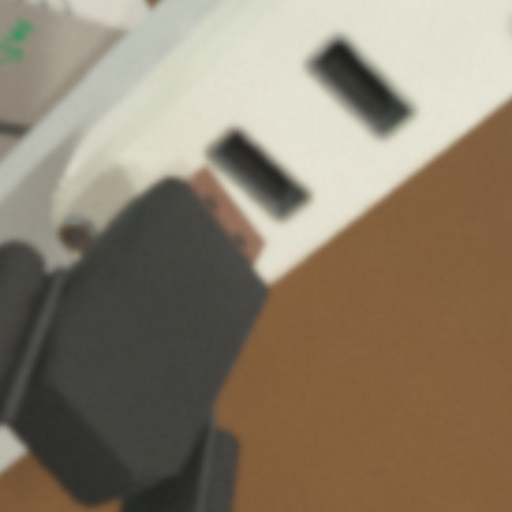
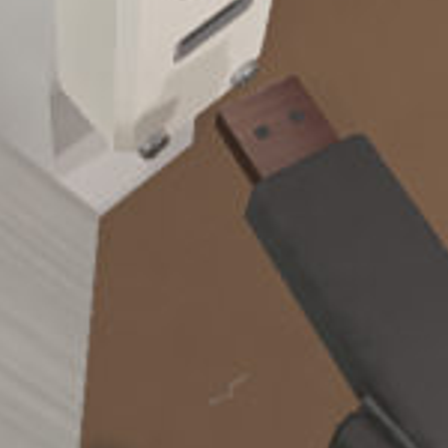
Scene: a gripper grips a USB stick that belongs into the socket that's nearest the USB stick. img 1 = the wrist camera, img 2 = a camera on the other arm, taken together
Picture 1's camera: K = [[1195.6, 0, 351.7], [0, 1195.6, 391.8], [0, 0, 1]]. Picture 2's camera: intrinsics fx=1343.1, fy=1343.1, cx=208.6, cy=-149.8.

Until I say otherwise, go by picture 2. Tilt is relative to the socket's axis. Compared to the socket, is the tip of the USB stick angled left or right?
Right.

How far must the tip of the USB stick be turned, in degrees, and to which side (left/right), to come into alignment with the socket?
9 degrees, left

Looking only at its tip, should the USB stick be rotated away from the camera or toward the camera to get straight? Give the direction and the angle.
Toward the camera, 8°

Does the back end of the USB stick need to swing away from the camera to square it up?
Yes

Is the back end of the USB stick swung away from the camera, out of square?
No

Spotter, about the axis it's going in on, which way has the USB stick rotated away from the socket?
Clockwise

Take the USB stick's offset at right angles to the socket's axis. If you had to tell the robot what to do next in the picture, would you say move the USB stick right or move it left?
I'd say move it right.

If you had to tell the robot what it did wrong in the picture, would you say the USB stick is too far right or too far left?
I'd say it's too far left.

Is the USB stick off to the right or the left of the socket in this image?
The left
